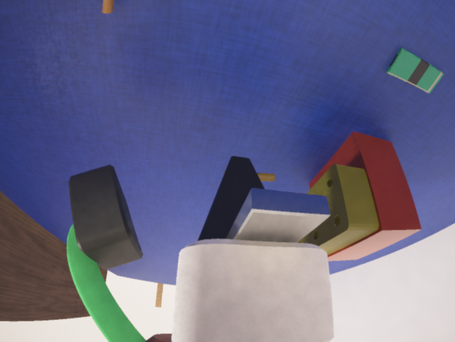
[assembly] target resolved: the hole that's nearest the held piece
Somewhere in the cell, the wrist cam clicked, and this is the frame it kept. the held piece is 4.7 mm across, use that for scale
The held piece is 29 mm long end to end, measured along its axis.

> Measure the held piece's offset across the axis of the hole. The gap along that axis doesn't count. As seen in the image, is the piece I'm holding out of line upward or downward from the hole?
downward
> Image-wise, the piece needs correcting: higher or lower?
Higher
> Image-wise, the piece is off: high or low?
Low
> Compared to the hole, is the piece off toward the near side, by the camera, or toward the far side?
Toward the far side, 2.1 mm.
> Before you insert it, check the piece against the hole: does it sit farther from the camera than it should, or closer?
Farther
